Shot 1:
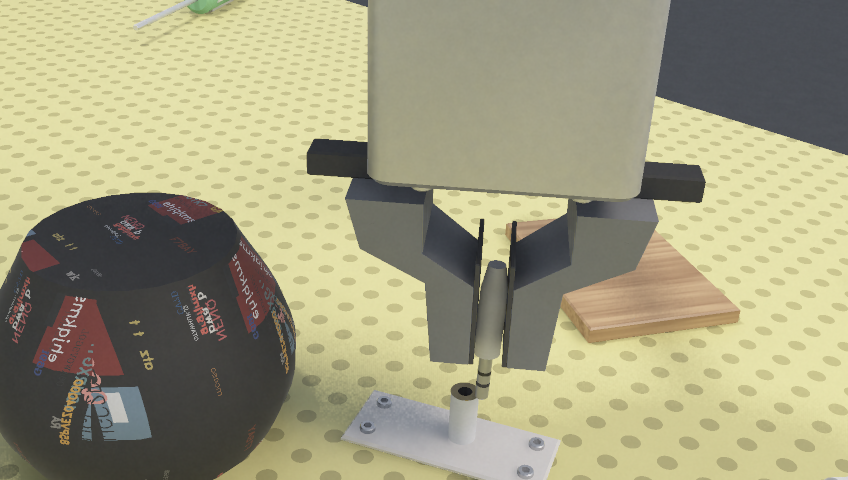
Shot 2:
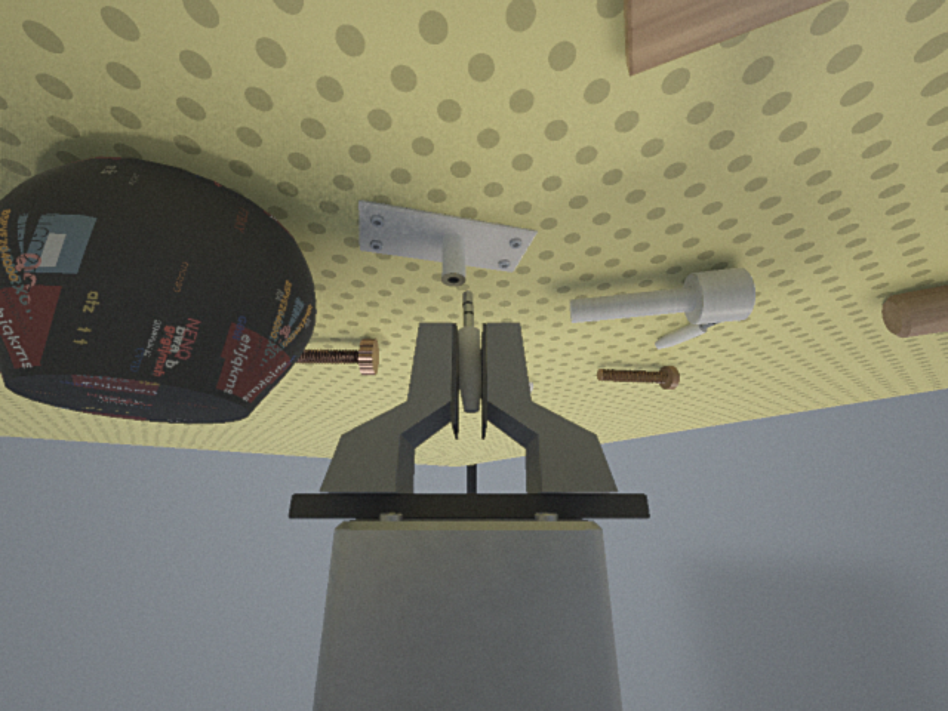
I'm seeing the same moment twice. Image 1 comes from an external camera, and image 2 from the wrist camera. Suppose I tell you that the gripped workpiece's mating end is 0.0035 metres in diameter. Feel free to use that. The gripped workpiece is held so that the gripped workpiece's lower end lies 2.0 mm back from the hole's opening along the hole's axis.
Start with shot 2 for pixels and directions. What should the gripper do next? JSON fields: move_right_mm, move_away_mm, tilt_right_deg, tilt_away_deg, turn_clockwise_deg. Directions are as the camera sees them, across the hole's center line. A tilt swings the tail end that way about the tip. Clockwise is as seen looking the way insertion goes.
{"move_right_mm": -4.4, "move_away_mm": -4.2, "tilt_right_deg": -1, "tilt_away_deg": 1, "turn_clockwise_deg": 0}
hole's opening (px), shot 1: (465, 391)
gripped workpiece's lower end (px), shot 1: (481, 397)
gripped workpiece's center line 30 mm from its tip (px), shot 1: (493, 297)
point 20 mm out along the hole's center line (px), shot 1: (470, 328)
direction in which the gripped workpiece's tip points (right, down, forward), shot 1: [-0.07, 0.89, 0.46]
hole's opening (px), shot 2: (453, 279)
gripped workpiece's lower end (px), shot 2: (467, 292)
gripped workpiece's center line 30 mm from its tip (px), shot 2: (470, 380)
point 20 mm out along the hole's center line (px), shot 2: (453, 337)
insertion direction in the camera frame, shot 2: [-0.01, -0.93, 0.38]
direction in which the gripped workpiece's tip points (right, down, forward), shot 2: [-0.04, -0.92, 0.40]
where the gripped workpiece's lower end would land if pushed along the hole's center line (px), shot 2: (467, 287)
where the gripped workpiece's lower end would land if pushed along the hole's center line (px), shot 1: (480, 403)

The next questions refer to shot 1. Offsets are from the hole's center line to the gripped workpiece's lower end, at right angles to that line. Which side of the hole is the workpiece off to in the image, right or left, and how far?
Right, 4 mm
